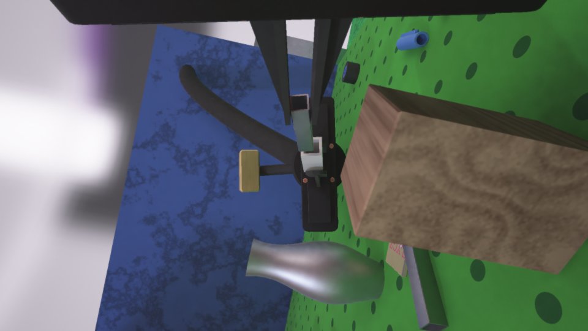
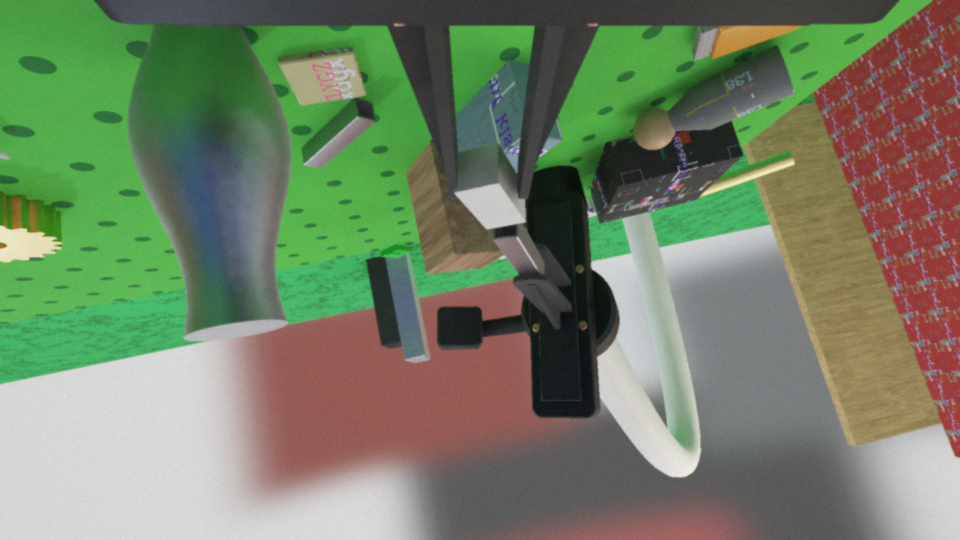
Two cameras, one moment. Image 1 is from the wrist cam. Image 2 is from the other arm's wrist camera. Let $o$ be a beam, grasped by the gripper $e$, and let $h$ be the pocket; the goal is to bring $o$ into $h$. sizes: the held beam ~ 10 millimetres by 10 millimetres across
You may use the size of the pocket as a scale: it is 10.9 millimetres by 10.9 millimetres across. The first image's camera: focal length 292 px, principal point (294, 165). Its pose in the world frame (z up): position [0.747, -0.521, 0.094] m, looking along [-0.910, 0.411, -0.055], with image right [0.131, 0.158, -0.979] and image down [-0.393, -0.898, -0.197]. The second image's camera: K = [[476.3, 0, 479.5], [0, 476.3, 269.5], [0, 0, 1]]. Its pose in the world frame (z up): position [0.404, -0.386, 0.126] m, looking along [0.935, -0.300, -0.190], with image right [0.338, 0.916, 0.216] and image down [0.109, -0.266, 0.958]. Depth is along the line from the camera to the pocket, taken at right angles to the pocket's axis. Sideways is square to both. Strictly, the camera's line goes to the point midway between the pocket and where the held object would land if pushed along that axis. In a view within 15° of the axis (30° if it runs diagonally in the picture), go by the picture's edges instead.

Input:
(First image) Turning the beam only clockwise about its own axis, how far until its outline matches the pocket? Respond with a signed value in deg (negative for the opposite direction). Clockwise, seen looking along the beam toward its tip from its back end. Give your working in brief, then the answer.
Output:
Across its tip, its midline runs from (298, 145) to (313, 144)
Matched to the pocket, that would run from (298, 144) to (313, 144)
So it's rolled about 2° counterclockwise
Answer: +2
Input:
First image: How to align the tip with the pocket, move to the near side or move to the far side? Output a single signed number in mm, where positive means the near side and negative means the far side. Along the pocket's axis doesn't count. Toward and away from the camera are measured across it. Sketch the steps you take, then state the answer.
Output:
The first image: tip at (305, 144), pocket at (311, 146)
The second image: tip at (505, 226), pocket at (505, 207)
Let g be the gap along the axis, d the offset away from the first image's camera, and s the offset to the right in the first image
s ≈ -3.5 mm
In the first image it looks 1.7 mm out along the axis: 0.49 g + 0.87 d + 0.02 s = 1.7
In the second image it looks -4.5 mm across the axis (right is positive): 0.8 d + 0.6 s = -4.5
Solving: g = 8.9 mm, d = -3.0 mm
Answer: -3.0
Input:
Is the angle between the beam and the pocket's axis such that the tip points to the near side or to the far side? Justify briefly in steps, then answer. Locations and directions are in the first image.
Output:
If it were straight, the beam would be seen about 30° from end-on
It's seen about 26° from end-on
Its back end leans 30 - 26 = 4° to the near side, so its tip points to the far side
Answer: far side
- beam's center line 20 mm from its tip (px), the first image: (303, 130)
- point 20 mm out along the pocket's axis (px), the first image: (309, 131)
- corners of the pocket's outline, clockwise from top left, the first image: (303, 139), (319, 139), (319, 153), (303, 153)
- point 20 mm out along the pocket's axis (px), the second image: (522, 230)
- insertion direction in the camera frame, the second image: [-0.38, -0.34, -0.86]
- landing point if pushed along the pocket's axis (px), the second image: (496, 216)
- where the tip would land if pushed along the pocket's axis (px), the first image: (306, 150)
